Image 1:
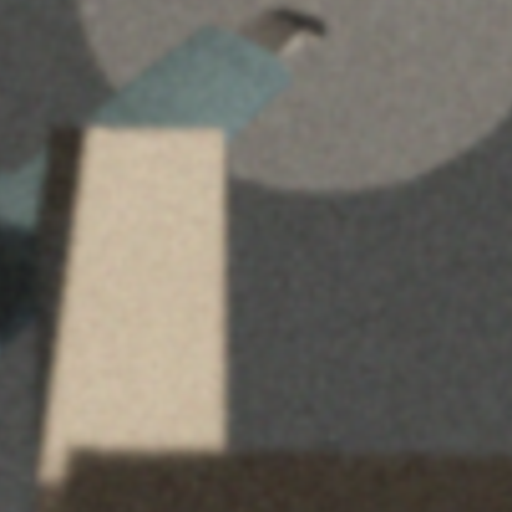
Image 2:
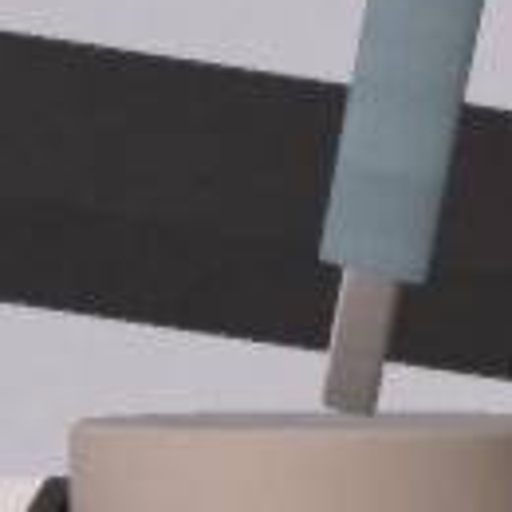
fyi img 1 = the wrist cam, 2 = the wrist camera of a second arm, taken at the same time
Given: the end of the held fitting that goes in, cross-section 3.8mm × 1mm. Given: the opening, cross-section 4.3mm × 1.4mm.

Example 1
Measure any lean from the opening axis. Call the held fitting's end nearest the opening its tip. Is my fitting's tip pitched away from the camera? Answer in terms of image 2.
Yes.
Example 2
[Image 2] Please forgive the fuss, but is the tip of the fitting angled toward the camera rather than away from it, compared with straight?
No
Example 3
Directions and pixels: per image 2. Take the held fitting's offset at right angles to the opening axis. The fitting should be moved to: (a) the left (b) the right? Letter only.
a
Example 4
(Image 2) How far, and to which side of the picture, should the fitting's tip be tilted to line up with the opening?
10° to the right
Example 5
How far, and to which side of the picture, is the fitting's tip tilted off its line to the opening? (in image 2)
10° to the left
